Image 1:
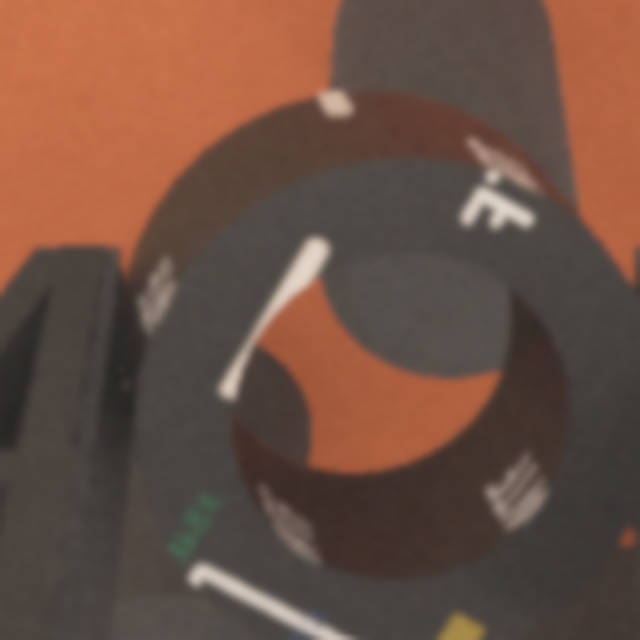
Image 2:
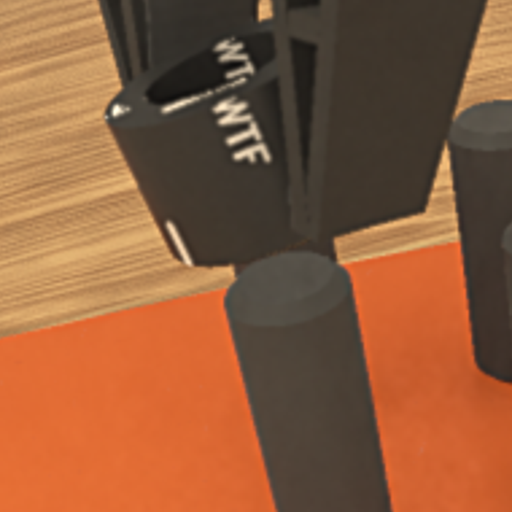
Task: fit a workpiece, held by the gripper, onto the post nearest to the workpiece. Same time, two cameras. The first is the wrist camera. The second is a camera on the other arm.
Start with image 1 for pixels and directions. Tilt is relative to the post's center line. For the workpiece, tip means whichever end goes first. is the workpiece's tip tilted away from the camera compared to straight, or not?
yes
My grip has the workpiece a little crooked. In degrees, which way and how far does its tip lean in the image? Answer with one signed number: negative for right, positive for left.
8°
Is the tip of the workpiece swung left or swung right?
It's swung left.
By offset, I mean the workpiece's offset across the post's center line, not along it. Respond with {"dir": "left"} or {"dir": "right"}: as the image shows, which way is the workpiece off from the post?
{"dir": "left"}
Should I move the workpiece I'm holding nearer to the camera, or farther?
I should move it farther.
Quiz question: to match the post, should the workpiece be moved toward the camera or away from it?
Away from it
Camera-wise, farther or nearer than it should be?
Nearer
